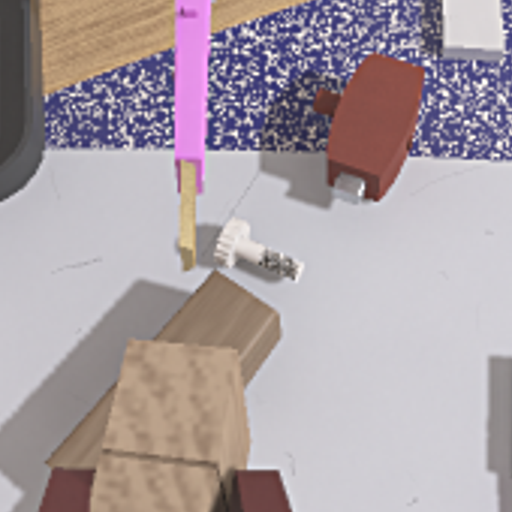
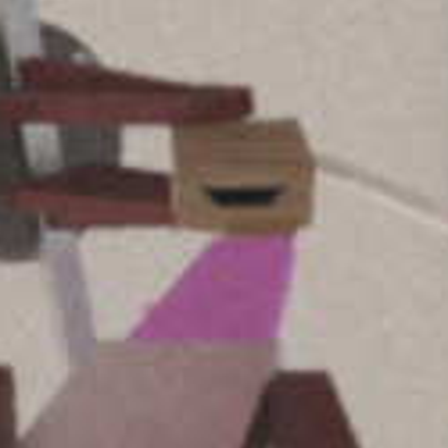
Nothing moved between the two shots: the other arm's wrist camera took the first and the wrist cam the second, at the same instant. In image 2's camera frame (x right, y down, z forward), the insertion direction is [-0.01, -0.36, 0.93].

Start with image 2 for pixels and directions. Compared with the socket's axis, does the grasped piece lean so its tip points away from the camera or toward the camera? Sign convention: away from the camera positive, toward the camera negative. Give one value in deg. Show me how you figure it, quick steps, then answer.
Tip at [268, 222]
50 mm back along its center line: [195, 359]
If it were straight, that would be at [314, 410]
The difference has a component of 64.2 px toward the camera
At about 7.26 px/mm, that's 64.2 / 7.26 = 8.8 mm
Its back end leans asin(8.8 / 50) = 10° that way, so its tip points away from the camera
Answer: 10

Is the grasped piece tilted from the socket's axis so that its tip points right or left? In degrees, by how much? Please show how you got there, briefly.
Tip at [268, 222]
50 mm back along its center line: [195, 359]
If it were straight, that would be at [314, 410]
The difference has a component of 104.8 px left
At about 8.97 px/mm, that's 104.8 / 8.97 = 11.7 mm
Its back end leans asin(11.7 / 50) = 14° that way, so its tip points right
Answer: 14 degrees right

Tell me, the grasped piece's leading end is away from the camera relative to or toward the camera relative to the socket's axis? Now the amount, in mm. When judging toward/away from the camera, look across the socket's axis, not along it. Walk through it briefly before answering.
Image 2: tip at [268, 222], socket at [244, 196]
Image 1: tip at [187, 259], socket at [195, 394]
Let g be the gap along the axis, d the offset away from image 2's camera, and s the offset to the right in image 2
s ≈ 2.9 mm
In image 2 it looks 4.7 mm out along the axis: 0.41 g + 0.91 d - 0.02 s = 4.7
In image 1 it looks 18.4 mm out along the axis: 0.9 g - 0.01 d - 0.44 s = 18.4
Solving: g = 21.8 mm, d = -4.6 mm
Answer: 4.6 mm toward
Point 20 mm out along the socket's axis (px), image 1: [220, 265]
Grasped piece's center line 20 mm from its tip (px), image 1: [190, 134]
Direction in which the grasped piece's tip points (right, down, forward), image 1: [-0.02, 0.95, -0.31]
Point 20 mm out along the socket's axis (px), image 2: [255, 247]
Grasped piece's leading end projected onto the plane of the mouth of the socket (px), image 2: [255, 169]
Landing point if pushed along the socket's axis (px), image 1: [156, 396]

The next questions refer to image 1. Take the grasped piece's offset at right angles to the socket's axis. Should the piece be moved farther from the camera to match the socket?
No

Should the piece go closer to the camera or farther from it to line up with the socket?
Closer

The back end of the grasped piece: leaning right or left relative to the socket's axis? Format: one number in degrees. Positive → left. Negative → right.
10

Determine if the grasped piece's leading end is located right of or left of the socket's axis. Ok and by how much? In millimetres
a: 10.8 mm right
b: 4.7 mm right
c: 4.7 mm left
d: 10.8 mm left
c

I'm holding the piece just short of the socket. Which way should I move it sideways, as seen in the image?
Right.
